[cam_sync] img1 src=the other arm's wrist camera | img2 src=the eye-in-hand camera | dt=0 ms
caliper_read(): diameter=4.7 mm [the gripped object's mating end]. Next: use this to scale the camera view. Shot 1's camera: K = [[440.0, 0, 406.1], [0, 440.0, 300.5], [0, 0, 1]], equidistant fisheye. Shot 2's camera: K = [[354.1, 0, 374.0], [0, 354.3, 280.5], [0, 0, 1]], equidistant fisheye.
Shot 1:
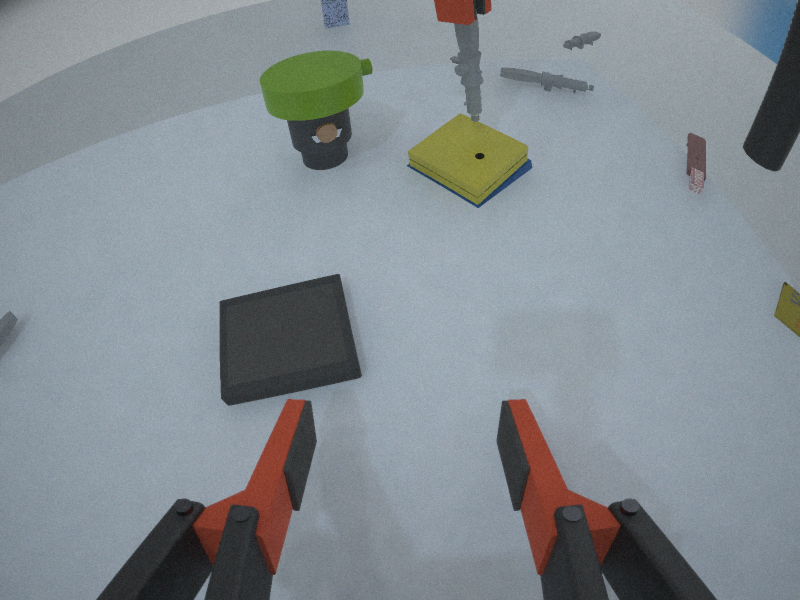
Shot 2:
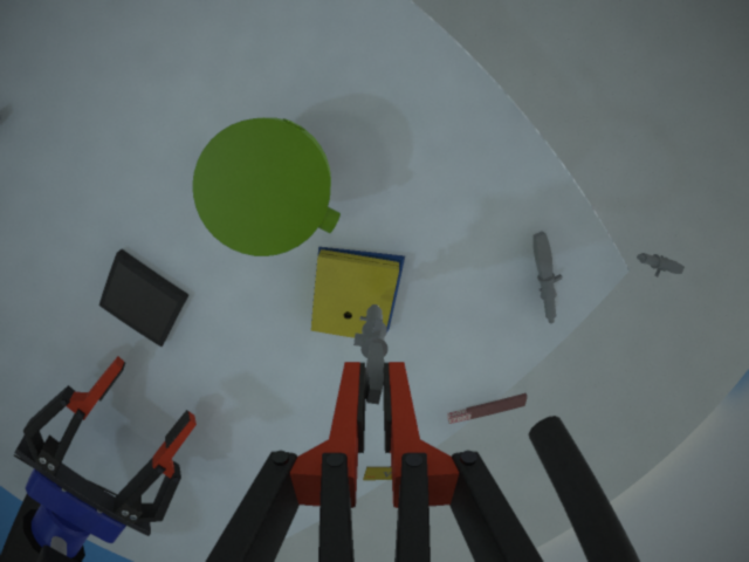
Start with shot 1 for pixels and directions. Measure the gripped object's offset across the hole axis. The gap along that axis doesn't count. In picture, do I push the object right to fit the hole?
Yes

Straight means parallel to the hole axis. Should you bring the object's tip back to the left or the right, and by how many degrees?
The left, 2°

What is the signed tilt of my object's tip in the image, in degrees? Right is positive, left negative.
2°

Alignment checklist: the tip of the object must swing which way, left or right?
left

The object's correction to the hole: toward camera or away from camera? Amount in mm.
Toward camera, 20 mm.

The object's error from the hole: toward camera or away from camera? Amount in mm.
Away from camera, 20 mm.

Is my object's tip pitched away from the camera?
No.

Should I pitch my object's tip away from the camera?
Yes.

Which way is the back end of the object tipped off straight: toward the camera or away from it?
The back end is tipped away from the camera.
